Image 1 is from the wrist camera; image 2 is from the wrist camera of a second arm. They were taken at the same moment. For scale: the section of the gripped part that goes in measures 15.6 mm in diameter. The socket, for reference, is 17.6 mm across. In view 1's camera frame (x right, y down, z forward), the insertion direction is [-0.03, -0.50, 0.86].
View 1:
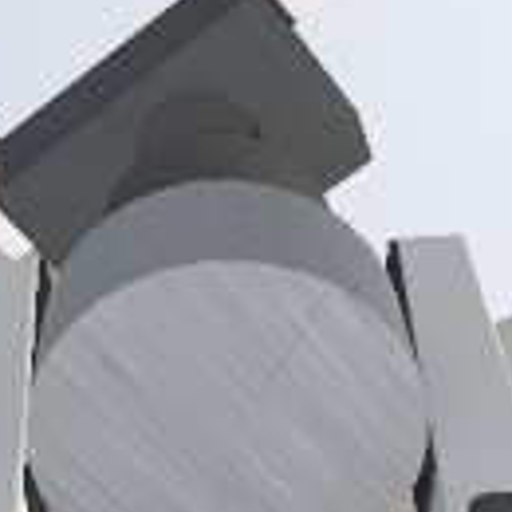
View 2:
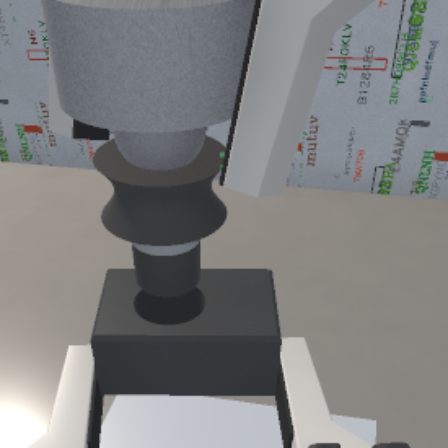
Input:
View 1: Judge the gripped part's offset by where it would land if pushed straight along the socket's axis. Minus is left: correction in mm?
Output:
-1.9 mm
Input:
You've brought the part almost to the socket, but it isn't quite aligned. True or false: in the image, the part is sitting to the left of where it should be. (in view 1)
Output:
False
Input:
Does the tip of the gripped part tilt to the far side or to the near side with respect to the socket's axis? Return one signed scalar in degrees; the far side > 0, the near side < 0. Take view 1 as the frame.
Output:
0
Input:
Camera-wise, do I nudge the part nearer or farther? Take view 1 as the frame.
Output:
nearer
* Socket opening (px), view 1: (198, 154)
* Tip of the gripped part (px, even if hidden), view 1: (214, 183)
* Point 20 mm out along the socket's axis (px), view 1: (200, 219)
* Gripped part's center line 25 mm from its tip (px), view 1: (219, 273)
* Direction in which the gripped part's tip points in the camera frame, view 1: [-0.03, -0.50, 0.86]
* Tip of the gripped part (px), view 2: (168, 278)
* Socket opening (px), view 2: (169, 302)
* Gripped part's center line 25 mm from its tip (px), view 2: (162, 177)
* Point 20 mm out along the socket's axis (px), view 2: (165, 227)
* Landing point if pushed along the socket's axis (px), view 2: (169, 295)
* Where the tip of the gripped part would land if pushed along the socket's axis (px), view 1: (213, 168)
